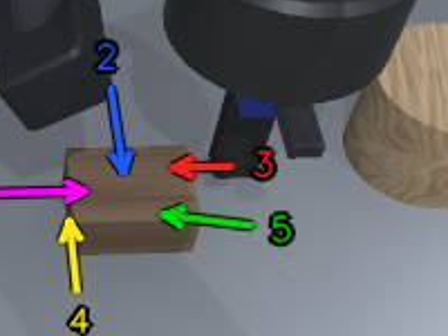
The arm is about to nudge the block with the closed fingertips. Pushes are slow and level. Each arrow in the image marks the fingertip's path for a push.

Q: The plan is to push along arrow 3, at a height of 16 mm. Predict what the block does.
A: It slides, and turns counterclockwise by about 10° (seen from above).
